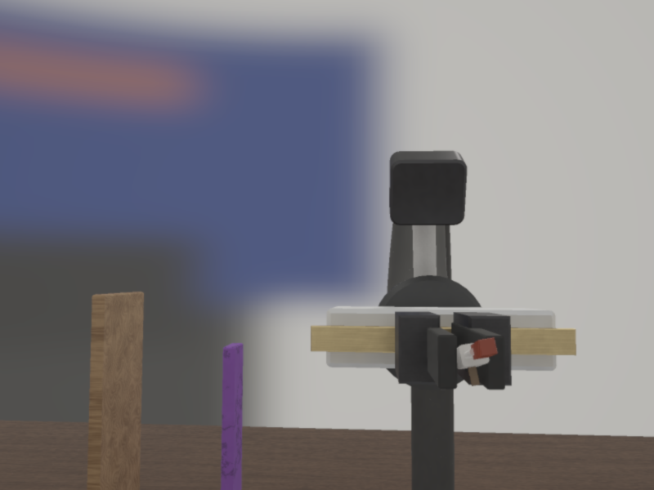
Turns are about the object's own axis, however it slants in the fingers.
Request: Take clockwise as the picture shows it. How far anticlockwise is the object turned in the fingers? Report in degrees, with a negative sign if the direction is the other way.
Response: 10
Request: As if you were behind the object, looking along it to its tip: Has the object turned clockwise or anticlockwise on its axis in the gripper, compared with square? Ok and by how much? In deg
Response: 10° clockwise
